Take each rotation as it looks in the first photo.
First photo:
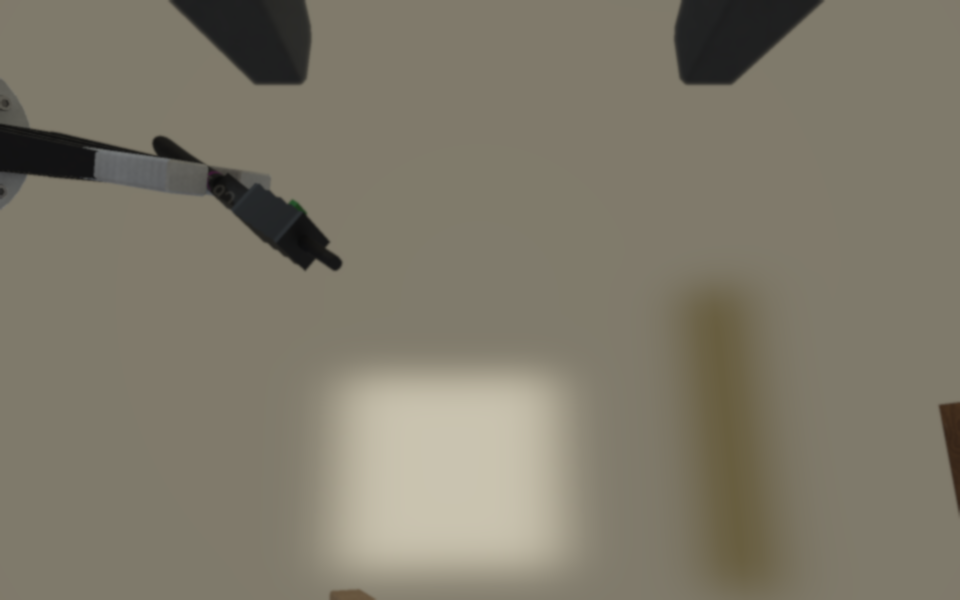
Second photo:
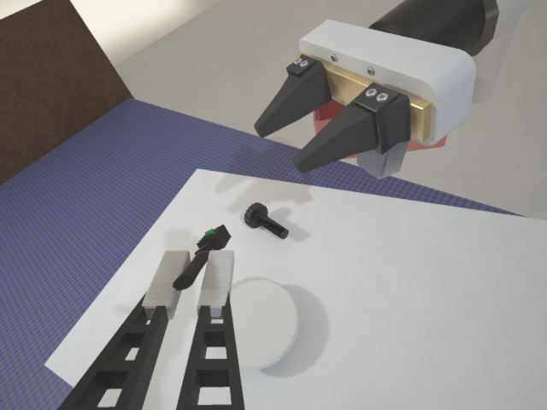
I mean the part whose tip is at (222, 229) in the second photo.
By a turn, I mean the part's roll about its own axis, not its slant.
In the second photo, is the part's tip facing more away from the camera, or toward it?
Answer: away

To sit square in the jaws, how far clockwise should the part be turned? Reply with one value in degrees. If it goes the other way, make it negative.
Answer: -30

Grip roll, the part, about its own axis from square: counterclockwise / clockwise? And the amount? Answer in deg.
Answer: clockwise, 30°
